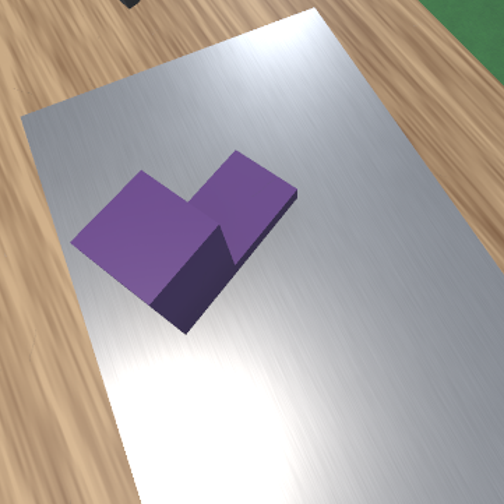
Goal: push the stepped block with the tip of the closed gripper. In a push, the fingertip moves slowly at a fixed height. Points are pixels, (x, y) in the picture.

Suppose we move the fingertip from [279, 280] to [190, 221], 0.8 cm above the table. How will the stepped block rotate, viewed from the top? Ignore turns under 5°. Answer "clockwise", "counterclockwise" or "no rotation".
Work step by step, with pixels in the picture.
In the picture, it goes mostly left.
The center of mass is at [180, 248]. Projected to the push's height, it's at [189, 261].
The push's line passes above the center of mass.
Pushing left, above the center of mass, turns it counterclockwise.
Answer: counterclockwise
